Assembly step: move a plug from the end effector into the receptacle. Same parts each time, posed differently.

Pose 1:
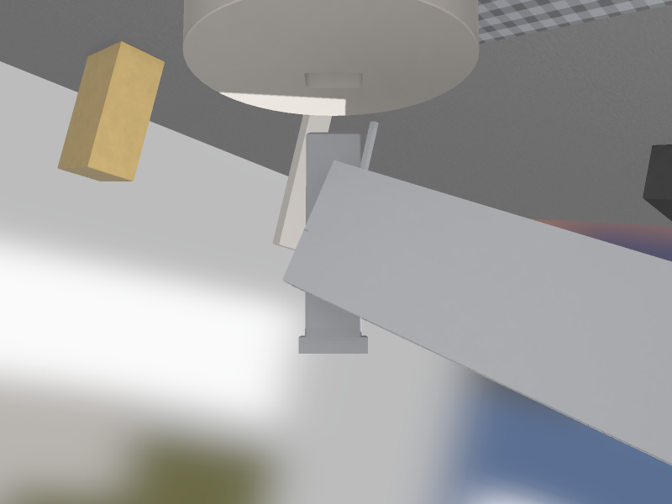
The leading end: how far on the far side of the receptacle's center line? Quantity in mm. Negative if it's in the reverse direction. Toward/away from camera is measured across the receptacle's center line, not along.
0.0
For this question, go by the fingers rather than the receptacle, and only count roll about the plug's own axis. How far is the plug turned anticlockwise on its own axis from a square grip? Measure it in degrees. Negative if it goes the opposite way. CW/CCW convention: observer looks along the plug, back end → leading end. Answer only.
0.0
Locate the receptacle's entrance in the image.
[333, 80]

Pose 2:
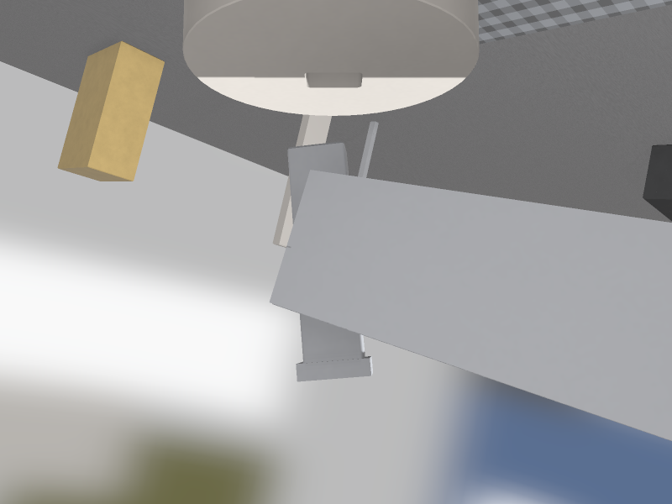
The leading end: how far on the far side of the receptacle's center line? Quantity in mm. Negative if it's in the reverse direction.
-3.5
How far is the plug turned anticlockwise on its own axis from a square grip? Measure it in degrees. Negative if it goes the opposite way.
0.0
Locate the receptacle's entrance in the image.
[333, 80]

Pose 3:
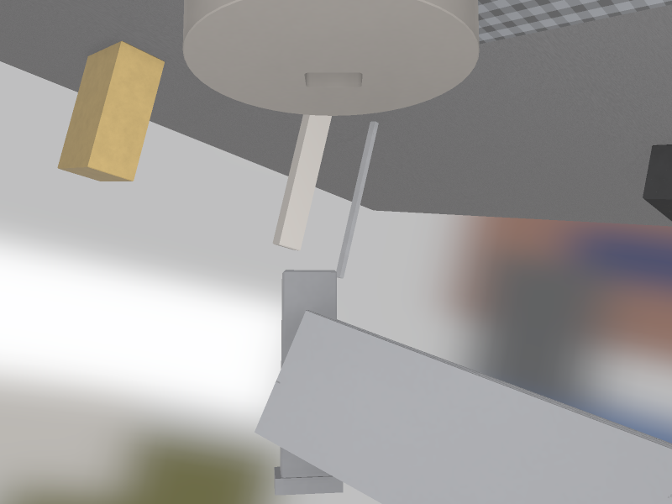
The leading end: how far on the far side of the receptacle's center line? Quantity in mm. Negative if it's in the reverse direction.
2.7
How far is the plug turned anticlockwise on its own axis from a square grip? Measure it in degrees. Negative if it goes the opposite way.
-7.6
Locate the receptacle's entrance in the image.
[333, 80]
